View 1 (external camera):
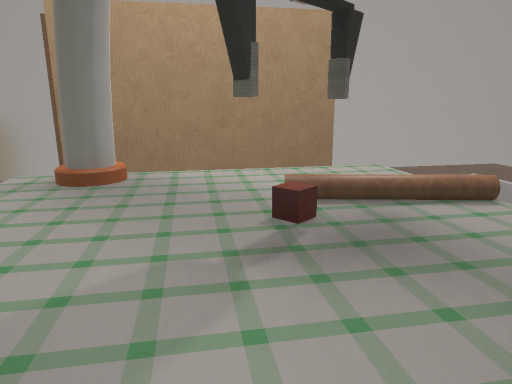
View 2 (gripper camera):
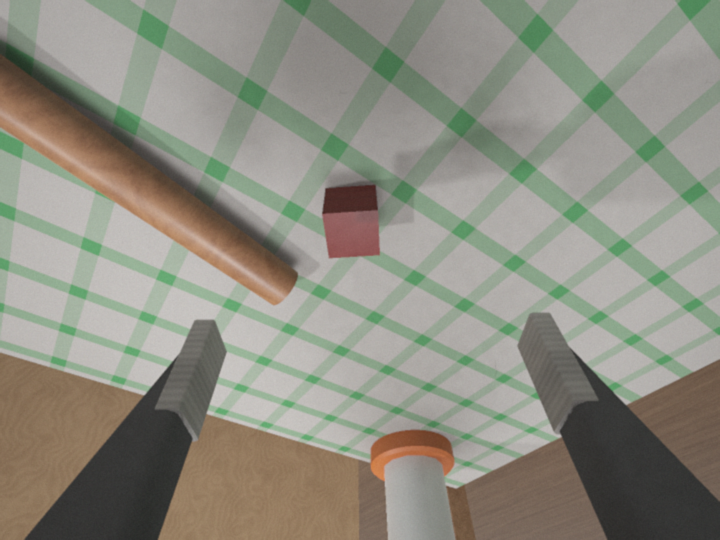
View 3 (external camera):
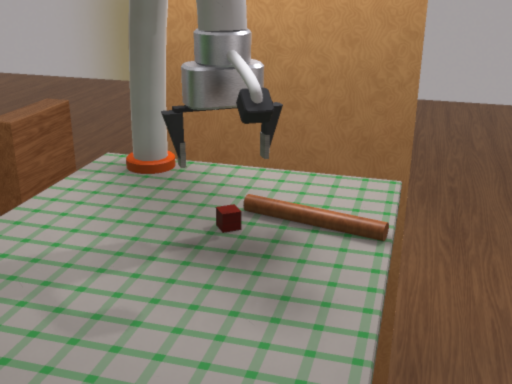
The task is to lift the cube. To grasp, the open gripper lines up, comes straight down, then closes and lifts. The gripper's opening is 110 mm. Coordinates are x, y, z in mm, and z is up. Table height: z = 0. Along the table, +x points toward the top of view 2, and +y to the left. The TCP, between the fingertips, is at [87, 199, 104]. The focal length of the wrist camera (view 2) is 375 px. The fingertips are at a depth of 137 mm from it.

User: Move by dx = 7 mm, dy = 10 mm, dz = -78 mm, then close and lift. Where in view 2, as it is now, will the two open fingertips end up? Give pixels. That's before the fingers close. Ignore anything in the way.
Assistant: [240, 211] and [453, 206]

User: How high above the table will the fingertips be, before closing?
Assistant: 26 mm

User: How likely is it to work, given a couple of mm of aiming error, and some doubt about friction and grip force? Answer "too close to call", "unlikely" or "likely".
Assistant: likely

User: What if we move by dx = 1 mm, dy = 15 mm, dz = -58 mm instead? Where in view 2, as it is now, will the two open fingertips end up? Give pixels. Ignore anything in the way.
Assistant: [223, 241] and [450, 237]

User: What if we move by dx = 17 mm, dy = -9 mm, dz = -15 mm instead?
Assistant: [247, 272] and [545, 266]

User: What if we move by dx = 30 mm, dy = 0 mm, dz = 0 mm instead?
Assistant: [199, 273] and [548, 266]

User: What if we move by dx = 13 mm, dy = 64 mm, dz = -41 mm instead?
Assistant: [91, 242] and [348, 236]
